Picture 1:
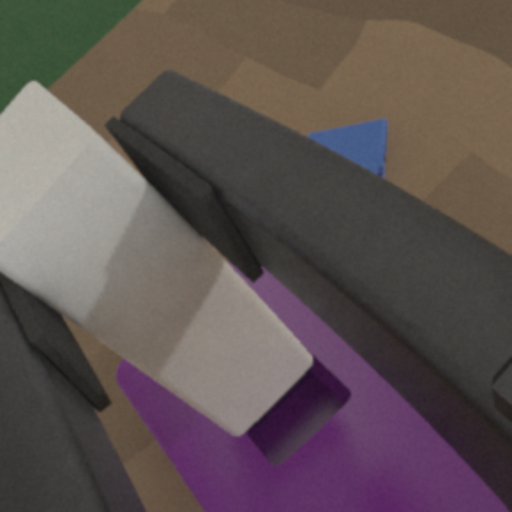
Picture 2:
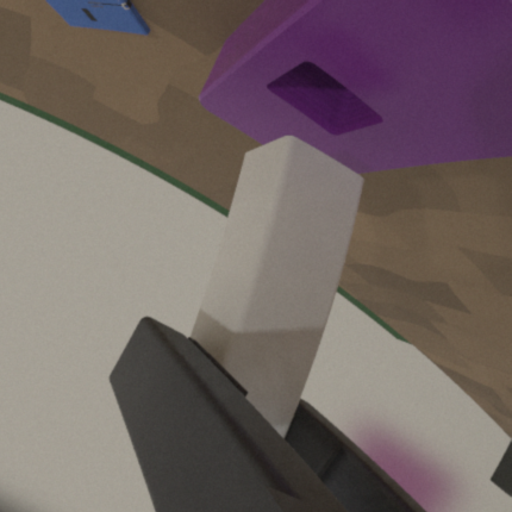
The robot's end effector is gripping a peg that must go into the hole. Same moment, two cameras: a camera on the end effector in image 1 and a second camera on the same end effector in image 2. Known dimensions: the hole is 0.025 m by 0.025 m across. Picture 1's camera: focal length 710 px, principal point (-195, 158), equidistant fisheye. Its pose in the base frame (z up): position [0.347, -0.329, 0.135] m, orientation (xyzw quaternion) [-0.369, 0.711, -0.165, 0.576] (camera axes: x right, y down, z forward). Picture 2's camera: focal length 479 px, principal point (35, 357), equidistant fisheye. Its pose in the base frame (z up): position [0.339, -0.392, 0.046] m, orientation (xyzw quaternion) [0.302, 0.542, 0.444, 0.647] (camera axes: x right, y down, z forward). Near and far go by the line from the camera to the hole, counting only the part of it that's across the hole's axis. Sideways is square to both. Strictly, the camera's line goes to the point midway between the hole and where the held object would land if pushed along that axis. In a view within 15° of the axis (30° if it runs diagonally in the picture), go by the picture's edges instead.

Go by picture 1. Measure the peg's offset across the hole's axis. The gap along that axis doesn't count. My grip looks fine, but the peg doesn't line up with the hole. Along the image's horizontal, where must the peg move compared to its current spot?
To the right of it.

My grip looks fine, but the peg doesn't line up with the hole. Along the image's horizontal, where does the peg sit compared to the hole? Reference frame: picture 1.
To the left of it.

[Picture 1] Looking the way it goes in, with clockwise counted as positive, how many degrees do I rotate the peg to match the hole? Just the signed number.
-3

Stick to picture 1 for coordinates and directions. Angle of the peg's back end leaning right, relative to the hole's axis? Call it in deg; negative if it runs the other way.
-7

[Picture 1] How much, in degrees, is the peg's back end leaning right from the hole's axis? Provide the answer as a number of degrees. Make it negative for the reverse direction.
-7

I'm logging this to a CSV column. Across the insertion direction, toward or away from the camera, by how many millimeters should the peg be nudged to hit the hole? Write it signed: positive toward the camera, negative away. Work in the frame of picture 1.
3

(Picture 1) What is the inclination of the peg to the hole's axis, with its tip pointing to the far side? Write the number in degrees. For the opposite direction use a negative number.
+5

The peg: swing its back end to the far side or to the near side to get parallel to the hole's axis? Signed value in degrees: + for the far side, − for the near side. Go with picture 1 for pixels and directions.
+5
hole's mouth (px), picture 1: (287, 401)
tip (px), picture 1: (248, 366)
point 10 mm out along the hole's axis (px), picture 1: (275, 381)
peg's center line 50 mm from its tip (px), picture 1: (137, 269)
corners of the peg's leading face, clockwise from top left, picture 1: (256, 298), (316, 360), (235, 440), (185, 371)
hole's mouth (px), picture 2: (322, 101)
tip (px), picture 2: (303, 165)
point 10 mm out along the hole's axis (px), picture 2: (310, 132)
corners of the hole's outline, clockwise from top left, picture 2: (263, 86), (307, 58), (386, 121), (333, 136)
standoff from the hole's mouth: 18 mm
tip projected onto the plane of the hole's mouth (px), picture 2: (325, 111)
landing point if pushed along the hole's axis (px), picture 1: (270, 402)

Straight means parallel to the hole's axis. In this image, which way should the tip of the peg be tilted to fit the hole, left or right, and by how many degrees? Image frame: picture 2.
Right, 9 degrees
